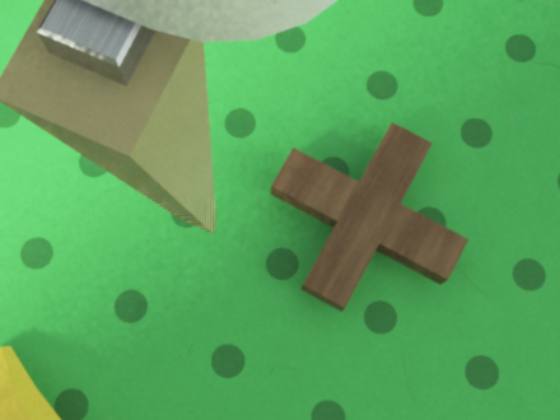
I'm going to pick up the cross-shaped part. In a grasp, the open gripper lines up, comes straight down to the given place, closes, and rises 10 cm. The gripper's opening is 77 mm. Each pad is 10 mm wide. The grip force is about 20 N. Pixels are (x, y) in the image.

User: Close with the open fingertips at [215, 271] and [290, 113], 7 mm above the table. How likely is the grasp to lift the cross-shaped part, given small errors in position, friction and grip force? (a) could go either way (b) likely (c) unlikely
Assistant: c
